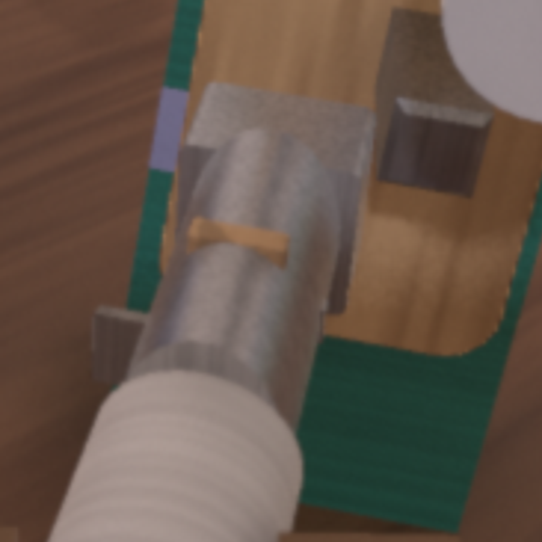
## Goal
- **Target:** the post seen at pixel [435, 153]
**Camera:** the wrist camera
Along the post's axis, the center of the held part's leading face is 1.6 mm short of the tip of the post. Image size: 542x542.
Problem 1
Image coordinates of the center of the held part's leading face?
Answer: [284, 163]
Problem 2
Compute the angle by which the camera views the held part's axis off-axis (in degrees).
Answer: 36°
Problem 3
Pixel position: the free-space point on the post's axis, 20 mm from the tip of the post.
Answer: [444, 283]
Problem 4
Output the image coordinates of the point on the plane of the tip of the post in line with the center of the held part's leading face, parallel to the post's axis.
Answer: [285, 154]
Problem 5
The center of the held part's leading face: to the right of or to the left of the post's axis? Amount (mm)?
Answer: left, 13.2 mm
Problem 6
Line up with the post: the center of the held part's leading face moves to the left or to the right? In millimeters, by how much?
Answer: right, 13.2 mm
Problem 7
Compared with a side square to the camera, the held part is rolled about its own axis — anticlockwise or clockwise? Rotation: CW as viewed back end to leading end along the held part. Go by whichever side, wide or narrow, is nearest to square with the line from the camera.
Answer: anticlockwise
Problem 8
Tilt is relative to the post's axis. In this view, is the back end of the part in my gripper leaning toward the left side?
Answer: Yes
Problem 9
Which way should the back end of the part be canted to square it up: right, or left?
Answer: It should be canted right.
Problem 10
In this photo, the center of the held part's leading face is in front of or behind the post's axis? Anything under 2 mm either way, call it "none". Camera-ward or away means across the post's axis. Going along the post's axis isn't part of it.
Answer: none
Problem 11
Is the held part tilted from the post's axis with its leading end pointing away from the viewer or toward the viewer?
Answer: toward
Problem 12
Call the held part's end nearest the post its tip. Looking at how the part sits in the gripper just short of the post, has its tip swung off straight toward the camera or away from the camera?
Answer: Its tip has swung 4° toward the camera.
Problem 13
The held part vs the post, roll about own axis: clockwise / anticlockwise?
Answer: anticlockwise
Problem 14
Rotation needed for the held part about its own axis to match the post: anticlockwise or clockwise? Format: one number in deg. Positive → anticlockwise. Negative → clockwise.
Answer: -5
